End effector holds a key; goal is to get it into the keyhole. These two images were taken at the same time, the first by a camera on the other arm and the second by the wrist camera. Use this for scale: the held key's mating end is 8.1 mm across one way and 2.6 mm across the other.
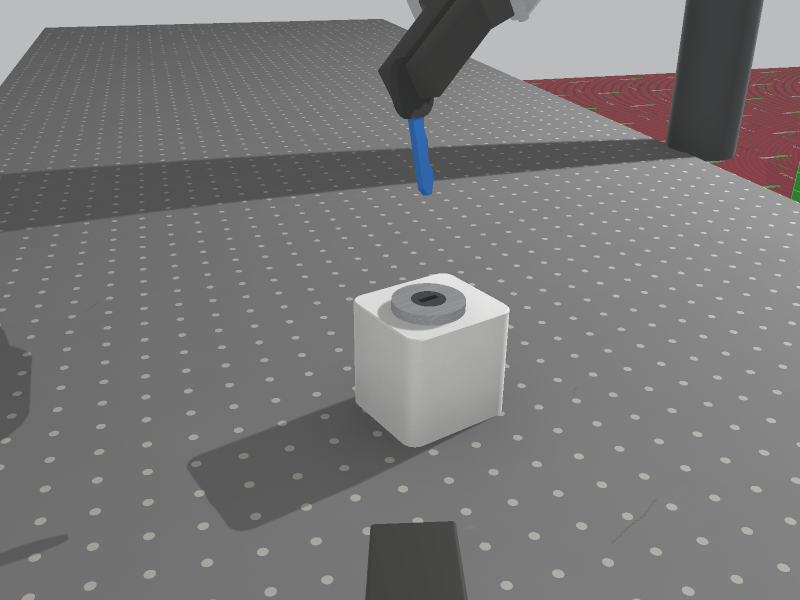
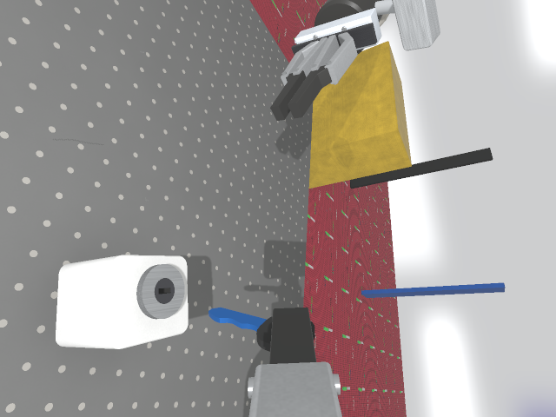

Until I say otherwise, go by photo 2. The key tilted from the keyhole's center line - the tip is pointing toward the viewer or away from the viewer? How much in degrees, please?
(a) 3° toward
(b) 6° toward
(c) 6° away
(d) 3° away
a
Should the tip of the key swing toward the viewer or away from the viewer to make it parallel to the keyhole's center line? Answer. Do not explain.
Away
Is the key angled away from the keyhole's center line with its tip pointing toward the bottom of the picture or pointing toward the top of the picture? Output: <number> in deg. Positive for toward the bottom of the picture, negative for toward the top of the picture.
-13
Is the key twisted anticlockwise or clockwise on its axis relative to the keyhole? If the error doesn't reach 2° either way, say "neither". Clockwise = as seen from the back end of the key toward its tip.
Anticlockwise
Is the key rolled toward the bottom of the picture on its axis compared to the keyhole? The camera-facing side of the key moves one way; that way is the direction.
Yes
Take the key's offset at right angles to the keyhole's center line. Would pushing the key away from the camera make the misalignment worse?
No
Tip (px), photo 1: (427, 194)
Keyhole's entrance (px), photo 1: (428, 298)
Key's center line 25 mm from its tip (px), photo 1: (418, 130)
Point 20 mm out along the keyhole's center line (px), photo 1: (429, 251)
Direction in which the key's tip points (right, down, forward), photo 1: [0.15, 0.95, 0.27]
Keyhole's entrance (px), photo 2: (164, 290)
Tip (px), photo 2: (210, 312)
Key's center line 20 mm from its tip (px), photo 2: (244, 321)
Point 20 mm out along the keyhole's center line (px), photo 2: (191, 288)
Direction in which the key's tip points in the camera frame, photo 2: [-0.88, -0.07, 0.47]
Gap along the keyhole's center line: 39 mm
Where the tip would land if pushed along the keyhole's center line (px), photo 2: (154, 314)
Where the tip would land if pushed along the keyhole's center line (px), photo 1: (425, 284)
